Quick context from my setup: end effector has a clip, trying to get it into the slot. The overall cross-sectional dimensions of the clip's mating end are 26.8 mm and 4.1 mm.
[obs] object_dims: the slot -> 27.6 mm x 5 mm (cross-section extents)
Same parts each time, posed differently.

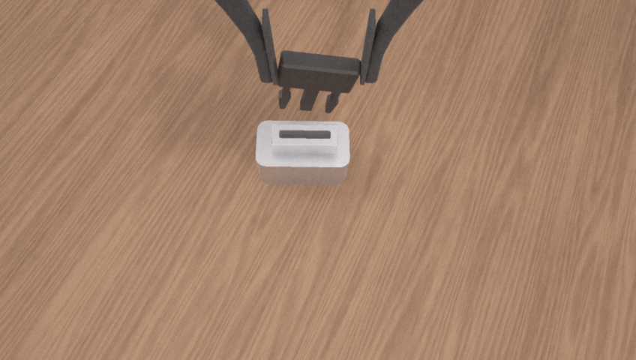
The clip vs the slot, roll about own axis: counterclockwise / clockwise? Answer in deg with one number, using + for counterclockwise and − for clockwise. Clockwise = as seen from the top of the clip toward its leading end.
0
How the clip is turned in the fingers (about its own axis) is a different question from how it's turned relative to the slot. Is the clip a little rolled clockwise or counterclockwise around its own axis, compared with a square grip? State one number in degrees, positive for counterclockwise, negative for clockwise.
-1
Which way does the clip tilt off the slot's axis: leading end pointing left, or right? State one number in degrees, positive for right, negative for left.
-9
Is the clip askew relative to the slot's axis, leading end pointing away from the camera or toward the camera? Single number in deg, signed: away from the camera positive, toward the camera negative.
7
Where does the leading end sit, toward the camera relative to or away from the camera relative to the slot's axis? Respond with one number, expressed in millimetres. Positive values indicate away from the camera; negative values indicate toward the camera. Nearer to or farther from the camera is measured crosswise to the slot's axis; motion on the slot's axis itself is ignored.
-2.1
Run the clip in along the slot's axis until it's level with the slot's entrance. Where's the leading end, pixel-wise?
(305,137)

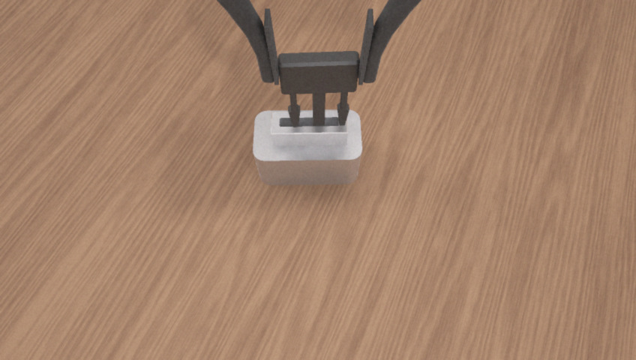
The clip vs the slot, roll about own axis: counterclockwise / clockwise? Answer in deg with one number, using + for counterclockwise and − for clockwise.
2
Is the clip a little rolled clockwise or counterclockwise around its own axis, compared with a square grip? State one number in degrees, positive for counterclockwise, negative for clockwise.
3
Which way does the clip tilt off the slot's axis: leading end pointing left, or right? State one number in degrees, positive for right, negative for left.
0
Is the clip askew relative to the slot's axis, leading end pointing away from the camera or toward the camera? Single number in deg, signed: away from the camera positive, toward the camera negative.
-3
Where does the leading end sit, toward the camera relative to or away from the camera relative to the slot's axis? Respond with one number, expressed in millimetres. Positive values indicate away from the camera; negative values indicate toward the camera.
-0.7
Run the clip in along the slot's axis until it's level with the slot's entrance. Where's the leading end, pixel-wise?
(318,123)

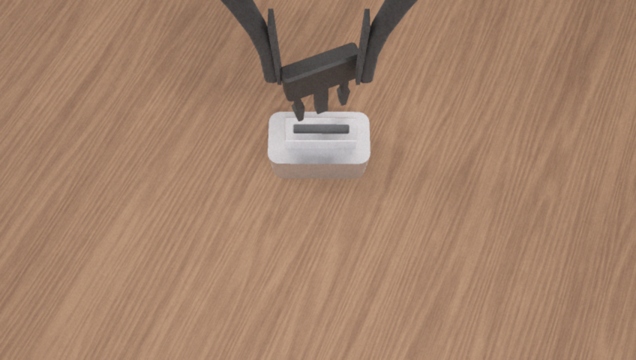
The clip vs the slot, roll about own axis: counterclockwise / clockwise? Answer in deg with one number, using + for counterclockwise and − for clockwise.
22
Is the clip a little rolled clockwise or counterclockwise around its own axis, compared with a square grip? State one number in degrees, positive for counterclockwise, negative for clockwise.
22
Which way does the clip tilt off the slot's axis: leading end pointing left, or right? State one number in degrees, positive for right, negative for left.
1
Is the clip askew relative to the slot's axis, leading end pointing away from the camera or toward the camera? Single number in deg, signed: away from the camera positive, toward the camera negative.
0
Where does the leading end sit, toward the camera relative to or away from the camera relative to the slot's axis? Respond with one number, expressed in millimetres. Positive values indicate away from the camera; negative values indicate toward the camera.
5.1
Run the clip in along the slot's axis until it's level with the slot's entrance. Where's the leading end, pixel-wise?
(320,119)

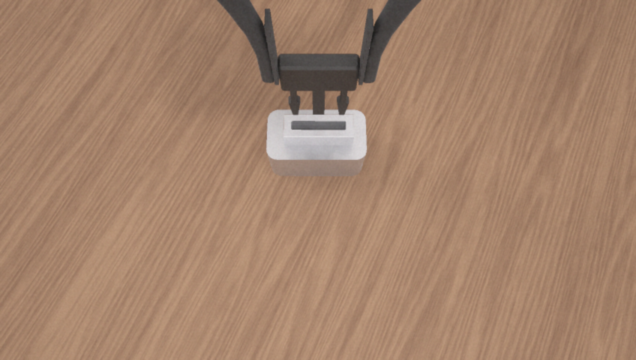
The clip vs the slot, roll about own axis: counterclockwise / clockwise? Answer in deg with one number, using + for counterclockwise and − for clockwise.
0
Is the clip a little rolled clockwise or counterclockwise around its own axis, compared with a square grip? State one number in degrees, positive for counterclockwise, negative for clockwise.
0
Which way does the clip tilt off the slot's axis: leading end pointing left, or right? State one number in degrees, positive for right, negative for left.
0
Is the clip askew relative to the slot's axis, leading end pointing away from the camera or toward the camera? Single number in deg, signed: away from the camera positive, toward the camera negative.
0
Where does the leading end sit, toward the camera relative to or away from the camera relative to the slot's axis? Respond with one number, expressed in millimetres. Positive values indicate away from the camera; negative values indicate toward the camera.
0.0
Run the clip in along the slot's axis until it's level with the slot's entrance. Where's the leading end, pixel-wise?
(318,125)

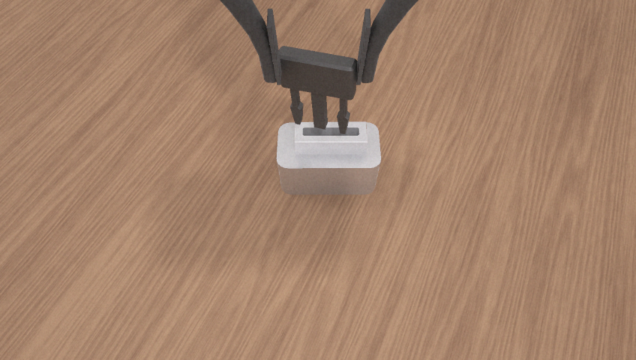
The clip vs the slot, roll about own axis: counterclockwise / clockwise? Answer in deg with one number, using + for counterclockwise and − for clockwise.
-17
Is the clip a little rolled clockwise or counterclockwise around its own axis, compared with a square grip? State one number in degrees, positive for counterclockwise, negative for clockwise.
-17
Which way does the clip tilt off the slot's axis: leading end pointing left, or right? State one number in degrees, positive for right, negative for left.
2
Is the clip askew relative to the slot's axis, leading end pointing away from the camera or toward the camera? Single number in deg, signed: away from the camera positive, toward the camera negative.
-1
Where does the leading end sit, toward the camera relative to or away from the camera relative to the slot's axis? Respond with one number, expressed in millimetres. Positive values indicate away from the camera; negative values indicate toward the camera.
-5.0
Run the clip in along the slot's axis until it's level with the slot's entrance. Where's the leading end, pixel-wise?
(321,139)

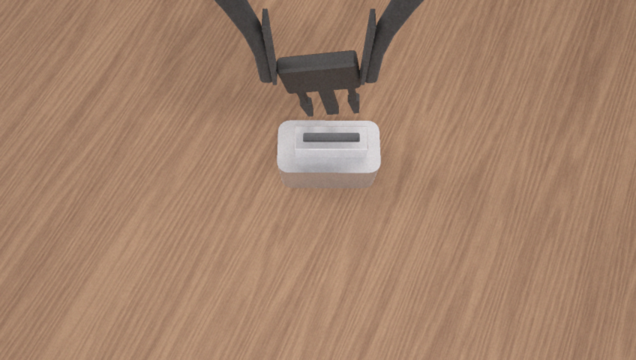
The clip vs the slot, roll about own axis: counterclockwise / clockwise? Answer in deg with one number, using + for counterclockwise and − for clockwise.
-1
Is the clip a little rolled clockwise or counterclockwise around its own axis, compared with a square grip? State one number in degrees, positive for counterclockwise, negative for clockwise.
-1
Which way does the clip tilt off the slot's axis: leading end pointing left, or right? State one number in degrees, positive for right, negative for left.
11
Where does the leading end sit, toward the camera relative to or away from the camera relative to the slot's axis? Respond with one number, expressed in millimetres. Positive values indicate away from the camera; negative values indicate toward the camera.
8.3
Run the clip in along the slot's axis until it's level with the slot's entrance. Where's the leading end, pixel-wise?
(332,121)

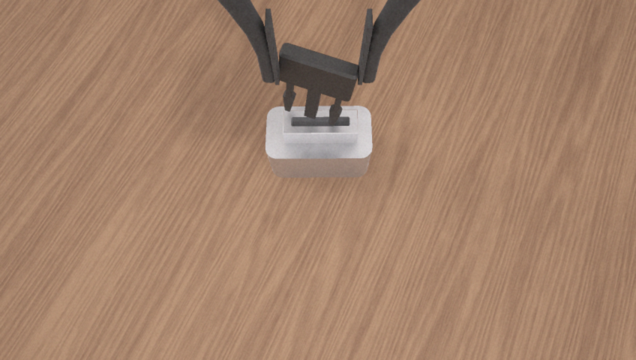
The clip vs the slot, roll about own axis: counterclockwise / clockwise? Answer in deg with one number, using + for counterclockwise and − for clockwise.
-17
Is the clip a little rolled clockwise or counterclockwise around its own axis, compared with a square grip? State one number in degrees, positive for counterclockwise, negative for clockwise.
-16
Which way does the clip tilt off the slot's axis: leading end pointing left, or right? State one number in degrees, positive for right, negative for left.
-7
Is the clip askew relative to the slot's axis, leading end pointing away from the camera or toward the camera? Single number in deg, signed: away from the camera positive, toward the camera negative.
-1
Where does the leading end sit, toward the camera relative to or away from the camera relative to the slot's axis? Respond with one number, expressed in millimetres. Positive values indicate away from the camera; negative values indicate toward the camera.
2.3
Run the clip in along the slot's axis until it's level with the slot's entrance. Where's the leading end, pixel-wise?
(310,117)
